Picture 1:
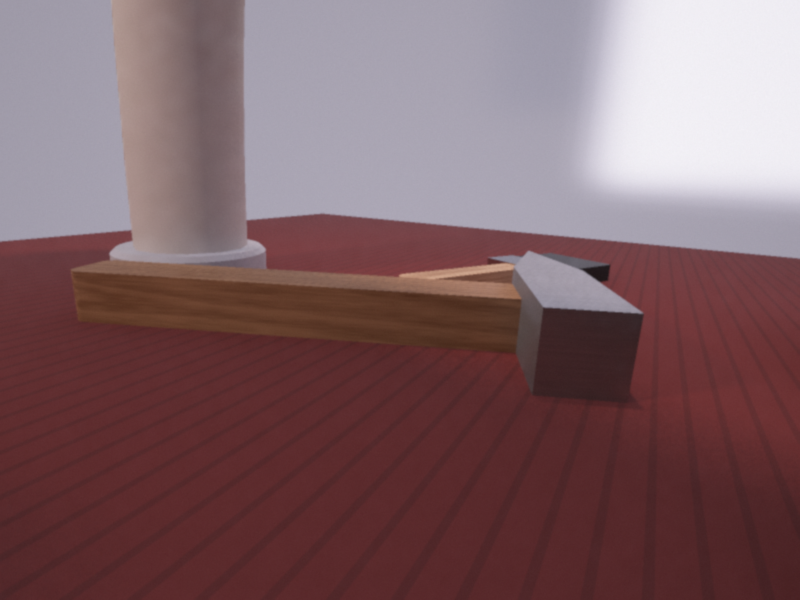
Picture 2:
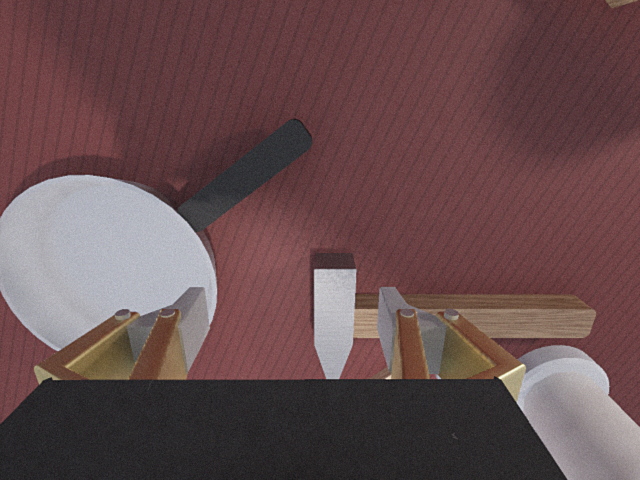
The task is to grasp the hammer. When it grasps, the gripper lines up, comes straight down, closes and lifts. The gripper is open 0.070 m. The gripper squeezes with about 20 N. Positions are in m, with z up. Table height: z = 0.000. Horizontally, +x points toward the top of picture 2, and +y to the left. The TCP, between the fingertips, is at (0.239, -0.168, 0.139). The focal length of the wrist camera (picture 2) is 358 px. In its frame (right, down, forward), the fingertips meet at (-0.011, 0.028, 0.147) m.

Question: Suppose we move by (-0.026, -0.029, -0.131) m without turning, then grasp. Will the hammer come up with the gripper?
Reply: No.

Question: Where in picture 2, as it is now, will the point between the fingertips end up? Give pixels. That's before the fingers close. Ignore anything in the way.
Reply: (341, 245)

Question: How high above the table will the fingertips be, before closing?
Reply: 0.009 m
